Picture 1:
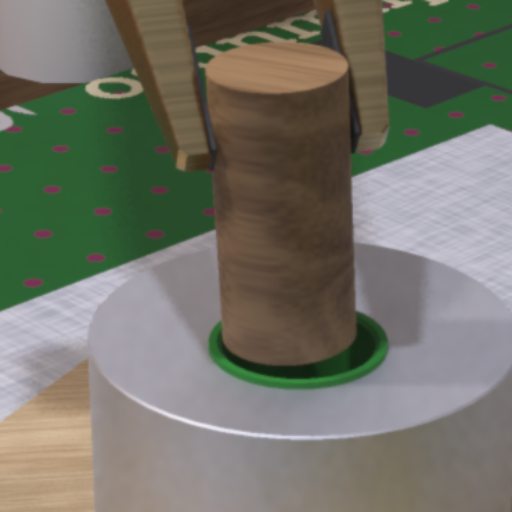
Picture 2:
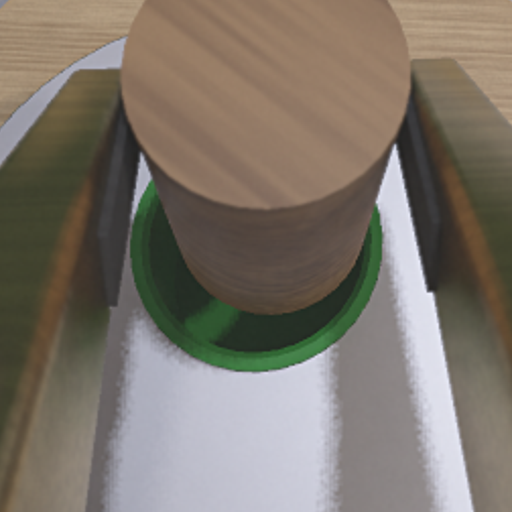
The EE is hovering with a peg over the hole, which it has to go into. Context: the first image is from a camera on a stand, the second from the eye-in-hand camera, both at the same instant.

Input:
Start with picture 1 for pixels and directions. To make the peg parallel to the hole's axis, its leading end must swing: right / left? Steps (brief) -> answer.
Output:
Leading end at (289, 333)
50 mm back along its center line: (279, 119)
If it were straight, that would be at (291, 118)
The difference has a component of 11.7 px left
At about 4.86 px/mm, that's 11.7 / 4.86 = 2.4 mm
Its tail end leans asin(2.4 / 50) = 3° that way, so its leading end points right
Answer: left

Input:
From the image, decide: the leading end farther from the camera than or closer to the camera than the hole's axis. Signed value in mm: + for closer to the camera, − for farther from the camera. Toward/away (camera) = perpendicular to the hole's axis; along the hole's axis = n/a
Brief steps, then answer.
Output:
Picture 1: leading end at (289, 333), hole at (298, 340)
Picture 2: leading end at (271, 218), hole at (256, 239)
Let g be the gap along the axis, d the offset away from picture 1's camera, and s the offset to the right in picture 1
s ≈ -1.9 mm
In picture 1 it looks 1.5 mm out along the axis: 0.89 g + 0.46 d = 1.5
In picture 2 it looks 2.4 mm out along the axis: 0.23 g - 0.86 d + 0.46 s = 2.4
Solving: g = 3.2 mm, d = -2.9 mm
Answer: 2.9

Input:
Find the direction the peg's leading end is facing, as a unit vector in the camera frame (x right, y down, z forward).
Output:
[-0.01, 0.89, 0.46]

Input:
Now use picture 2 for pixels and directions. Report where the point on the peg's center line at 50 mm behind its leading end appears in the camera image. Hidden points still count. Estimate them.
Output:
(268, 106)

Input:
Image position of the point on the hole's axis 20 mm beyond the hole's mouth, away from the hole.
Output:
(246, 206)

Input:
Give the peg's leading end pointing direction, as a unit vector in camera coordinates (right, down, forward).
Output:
[-0.05, 0.40, 0.91]

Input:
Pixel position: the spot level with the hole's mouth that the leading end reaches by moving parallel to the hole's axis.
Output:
(272, 223)

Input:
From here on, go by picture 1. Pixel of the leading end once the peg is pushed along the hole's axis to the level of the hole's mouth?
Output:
(289, 346)
